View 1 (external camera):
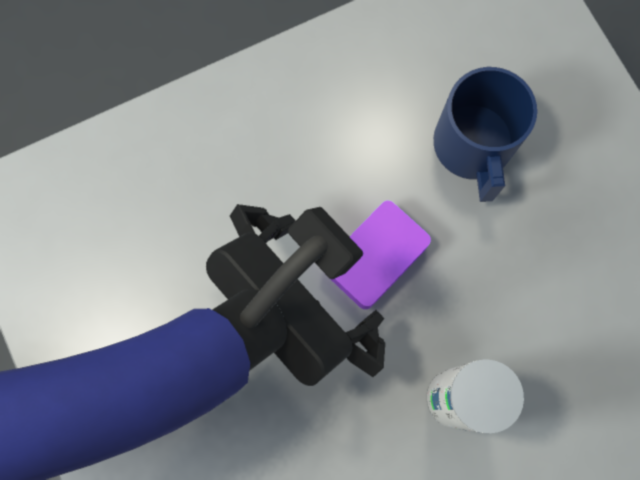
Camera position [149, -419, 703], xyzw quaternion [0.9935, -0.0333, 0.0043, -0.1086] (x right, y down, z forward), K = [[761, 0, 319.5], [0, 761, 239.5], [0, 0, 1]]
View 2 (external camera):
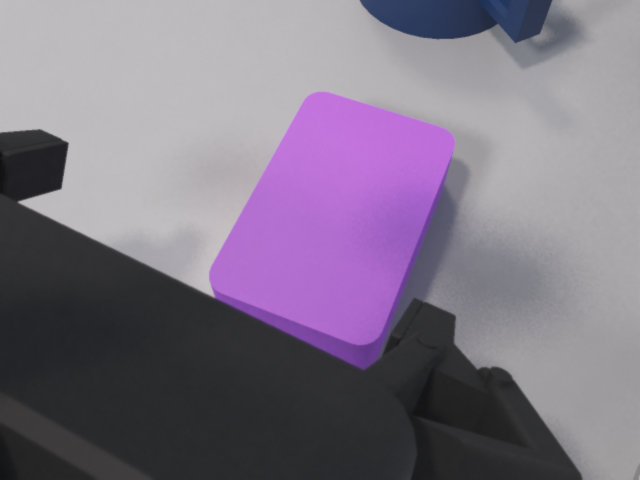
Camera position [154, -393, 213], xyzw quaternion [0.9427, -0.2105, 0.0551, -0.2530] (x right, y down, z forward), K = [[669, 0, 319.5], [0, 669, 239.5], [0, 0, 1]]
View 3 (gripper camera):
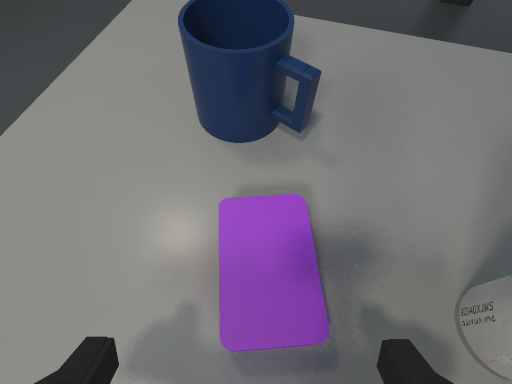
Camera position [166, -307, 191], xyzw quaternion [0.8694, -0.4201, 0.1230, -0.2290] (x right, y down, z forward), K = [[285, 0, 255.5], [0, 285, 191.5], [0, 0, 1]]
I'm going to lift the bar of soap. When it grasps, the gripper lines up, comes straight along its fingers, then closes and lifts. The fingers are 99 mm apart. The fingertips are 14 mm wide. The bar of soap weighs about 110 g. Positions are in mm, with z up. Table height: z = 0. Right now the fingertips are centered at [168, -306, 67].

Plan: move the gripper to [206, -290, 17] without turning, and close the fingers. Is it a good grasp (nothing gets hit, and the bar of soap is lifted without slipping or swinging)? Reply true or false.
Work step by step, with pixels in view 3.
Open fingertips: [185, 275] and [350, 277]
Their height above the table: 17 mm
Way in: clear.
The fingers overlap it by 22 mm from their tips.
Width at the pads: 58 mm
Once gripped, the pads press on it head-on.
Weight: about 110 g
Center of mass: [266, 267]
The pads can hold that.
Answer: true
